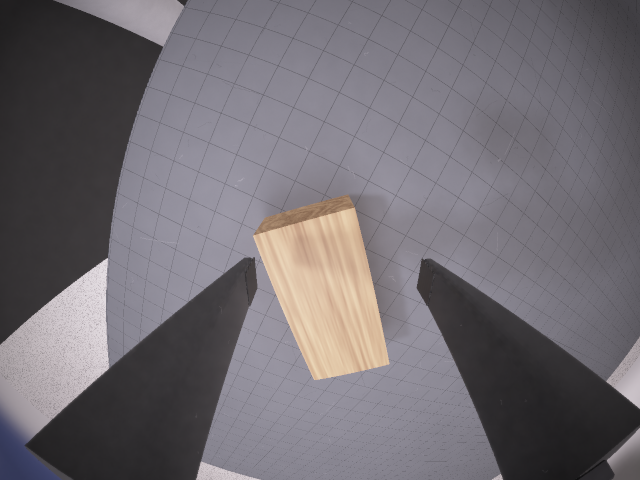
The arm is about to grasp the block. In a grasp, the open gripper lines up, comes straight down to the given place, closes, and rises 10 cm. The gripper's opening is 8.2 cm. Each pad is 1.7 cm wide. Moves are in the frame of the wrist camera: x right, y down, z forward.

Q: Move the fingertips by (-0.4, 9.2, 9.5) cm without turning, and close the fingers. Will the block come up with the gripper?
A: No

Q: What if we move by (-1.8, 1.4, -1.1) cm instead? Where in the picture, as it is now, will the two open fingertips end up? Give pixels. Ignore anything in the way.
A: (216, 304) and (390, 307)

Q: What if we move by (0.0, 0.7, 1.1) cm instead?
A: (261, 282) and (411, 283)
